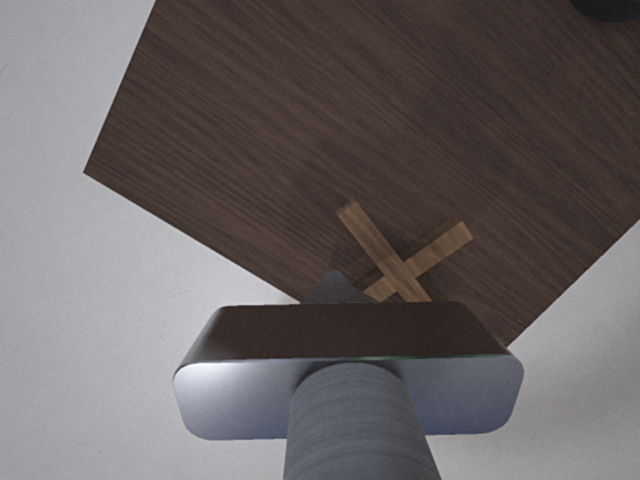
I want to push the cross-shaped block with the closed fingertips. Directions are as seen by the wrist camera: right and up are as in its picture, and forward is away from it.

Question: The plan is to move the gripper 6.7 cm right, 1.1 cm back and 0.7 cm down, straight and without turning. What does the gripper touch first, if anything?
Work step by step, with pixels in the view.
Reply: Path of the gripper's tip: [332, 274] to [434, 287]
Height above the table: 0.5 cm to 1.9 cm
After 2.2 cm, a finger hits the cross-shaped block at [372, 284].
Answer: The cross-shaped block
